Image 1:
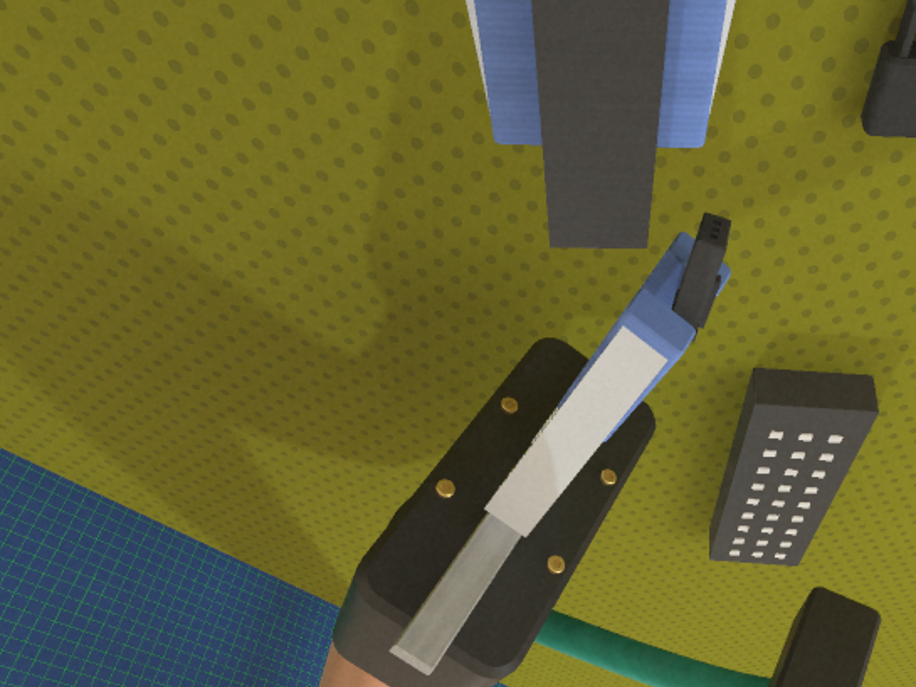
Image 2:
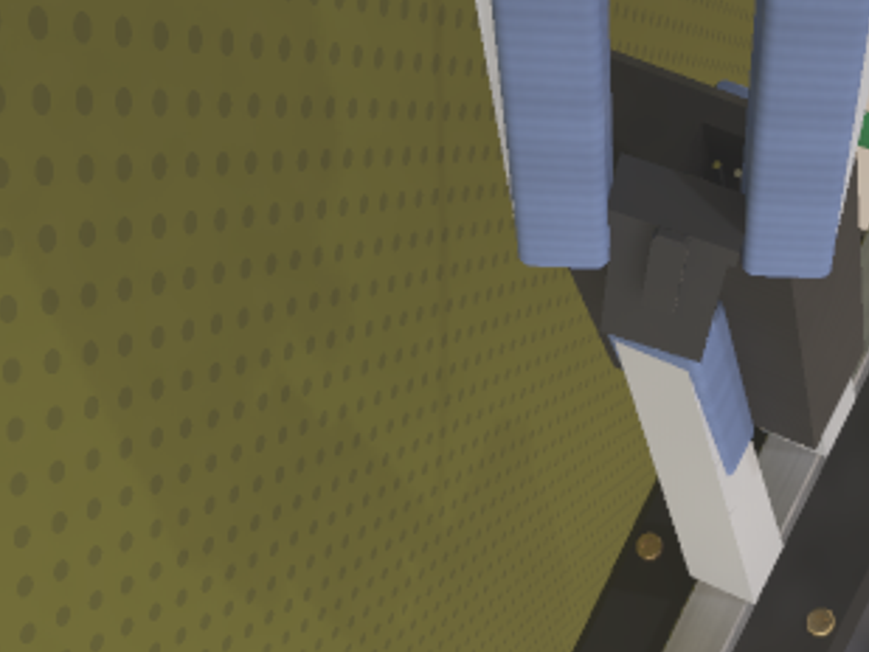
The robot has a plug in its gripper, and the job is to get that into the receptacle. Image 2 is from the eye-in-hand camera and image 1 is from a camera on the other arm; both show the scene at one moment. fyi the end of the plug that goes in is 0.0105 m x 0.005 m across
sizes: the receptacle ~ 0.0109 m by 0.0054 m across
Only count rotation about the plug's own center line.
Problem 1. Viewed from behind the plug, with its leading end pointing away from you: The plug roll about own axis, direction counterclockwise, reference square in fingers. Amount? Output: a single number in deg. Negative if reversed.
-12
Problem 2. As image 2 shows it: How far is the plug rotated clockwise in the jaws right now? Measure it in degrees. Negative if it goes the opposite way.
12
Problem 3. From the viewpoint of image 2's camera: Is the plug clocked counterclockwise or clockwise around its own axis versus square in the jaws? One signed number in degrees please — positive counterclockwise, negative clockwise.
-12
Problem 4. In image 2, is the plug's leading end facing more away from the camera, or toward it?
away
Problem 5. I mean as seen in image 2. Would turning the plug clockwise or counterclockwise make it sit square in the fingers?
counterclockwise
